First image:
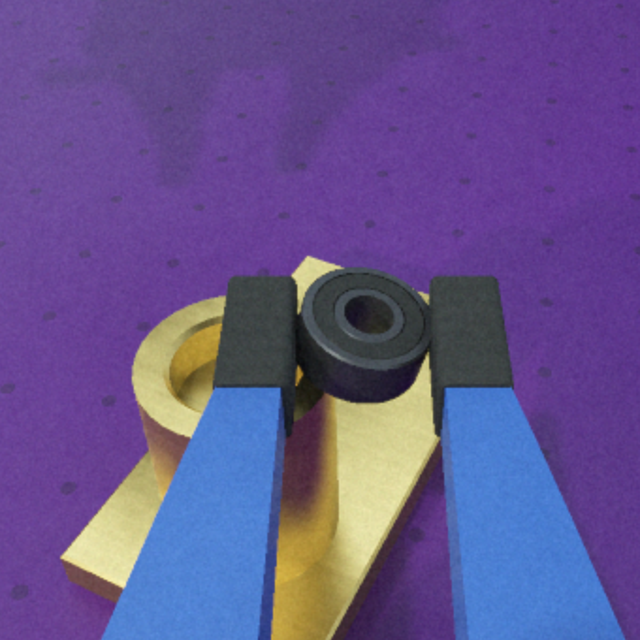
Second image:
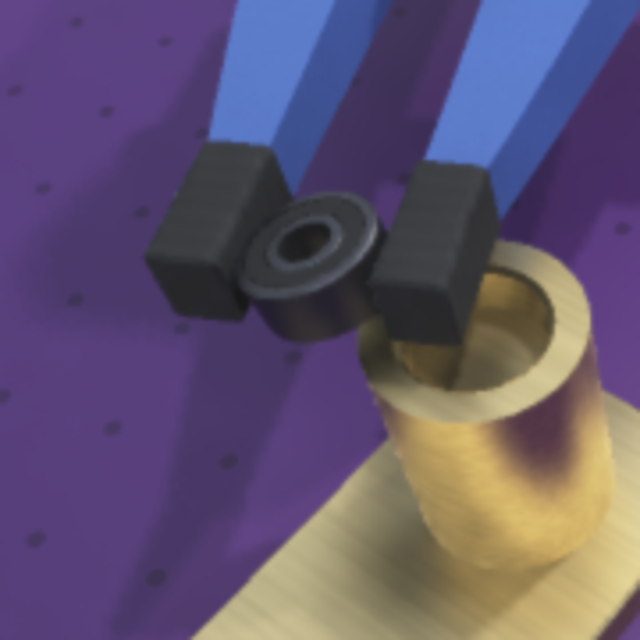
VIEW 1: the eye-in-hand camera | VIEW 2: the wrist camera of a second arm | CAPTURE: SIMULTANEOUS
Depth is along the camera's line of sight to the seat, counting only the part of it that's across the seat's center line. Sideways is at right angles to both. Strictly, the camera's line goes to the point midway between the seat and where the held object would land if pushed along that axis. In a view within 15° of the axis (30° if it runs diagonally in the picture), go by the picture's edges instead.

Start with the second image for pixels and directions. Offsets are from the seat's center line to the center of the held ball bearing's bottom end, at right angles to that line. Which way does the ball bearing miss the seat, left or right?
left
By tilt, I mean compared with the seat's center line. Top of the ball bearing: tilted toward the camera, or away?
Away
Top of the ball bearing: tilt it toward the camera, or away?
Toward
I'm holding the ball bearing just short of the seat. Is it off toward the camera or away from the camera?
It's off away from the camera.
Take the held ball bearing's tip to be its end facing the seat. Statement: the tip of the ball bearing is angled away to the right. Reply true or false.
true
